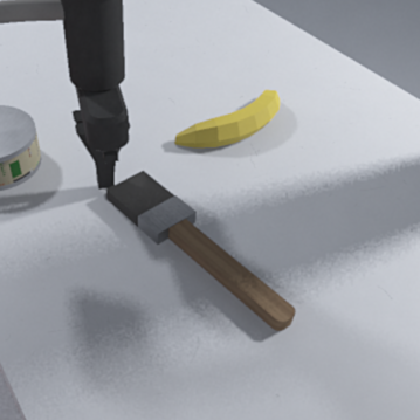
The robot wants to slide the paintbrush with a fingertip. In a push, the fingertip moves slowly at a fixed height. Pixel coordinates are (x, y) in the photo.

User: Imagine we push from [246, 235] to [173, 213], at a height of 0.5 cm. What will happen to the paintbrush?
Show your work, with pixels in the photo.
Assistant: In the photo, it goes mostly left.
The center of mass is at [182, 232].
The push's line passes above the center of mass.
Pushing left, above the center of mass, turns it counterclockwise.
Answer: It slides, and turns counterclockwise by about 10° (seen from above).
